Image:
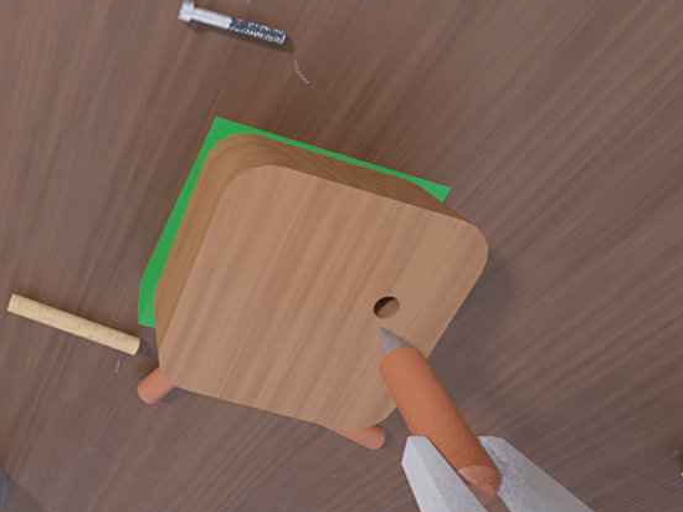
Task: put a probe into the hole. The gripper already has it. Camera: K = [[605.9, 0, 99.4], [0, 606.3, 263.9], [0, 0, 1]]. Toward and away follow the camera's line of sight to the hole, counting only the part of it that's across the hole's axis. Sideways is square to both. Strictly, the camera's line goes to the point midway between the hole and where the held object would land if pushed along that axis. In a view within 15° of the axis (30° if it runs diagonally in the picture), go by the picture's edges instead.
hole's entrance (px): [386, 307]
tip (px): [380, 327]
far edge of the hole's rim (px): [393, 316]
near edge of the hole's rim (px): [380, 298]
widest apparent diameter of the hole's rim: 28 px
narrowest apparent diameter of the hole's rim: 21 px
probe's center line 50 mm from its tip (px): [475, 493]
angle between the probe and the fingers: 7 degrees
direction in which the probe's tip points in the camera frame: [0.07, -0.49, 0.87]
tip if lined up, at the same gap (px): [390, 312]
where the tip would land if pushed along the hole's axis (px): [376, 322]
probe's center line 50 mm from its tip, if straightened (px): [492, 481]

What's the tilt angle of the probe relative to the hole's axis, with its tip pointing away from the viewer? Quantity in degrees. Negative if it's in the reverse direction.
-1

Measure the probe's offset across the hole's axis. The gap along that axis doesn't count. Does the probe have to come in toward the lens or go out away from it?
in

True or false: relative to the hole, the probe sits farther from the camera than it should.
True

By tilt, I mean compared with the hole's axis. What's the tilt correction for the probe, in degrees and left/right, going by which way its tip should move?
4° left

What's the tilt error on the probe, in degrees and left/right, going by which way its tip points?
4° right
